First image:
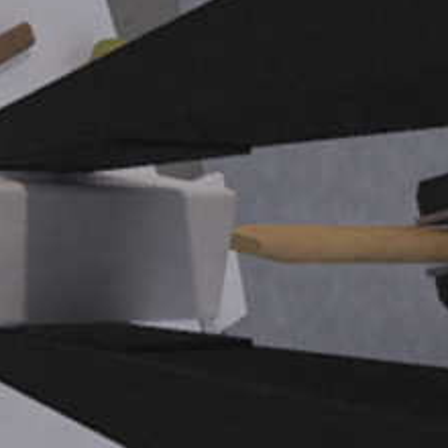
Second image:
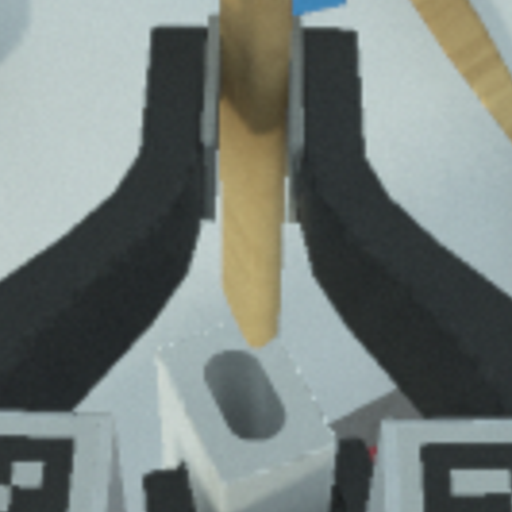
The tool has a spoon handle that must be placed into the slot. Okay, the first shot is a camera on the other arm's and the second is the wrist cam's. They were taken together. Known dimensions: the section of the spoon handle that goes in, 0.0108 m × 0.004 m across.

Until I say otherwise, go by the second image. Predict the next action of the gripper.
It's lined up and straight, so guide it straight in.
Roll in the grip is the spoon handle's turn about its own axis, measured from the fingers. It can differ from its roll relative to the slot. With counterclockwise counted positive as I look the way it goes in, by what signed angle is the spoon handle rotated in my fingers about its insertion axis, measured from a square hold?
24°
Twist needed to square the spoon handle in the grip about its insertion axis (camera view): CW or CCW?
CW
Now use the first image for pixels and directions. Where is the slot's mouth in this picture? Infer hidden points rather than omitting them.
(163, 238)
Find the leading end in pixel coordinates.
(242, 243)
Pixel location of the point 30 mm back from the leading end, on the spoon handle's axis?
(407, 244)
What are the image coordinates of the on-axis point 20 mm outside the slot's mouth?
(285, 239)
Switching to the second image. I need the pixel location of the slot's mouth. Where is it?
(244, 394)
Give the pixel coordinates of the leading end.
(249, 327)
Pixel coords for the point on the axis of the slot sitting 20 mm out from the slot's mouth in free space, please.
(245, 296)
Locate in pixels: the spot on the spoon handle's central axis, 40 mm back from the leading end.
(253, 77)
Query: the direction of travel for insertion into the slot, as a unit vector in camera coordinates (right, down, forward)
[-0.01, 0.71, 0.70]
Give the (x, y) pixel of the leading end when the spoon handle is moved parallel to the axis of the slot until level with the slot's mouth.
(248, 390)
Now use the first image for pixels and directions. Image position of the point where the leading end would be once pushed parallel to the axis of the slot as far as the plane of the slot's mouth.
(160, 243)
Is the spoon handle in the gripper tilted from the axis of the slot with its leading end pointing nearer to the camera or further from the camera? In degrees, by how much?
0°
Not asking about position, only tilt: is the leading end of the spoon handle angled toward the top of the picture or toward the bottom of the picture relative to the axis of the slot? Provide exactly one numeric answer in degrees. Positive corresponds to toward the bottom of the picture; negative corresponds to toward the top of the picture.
0
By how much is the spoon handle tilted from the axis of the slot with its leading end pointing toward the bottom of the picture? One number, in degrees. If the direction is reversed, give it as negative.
0
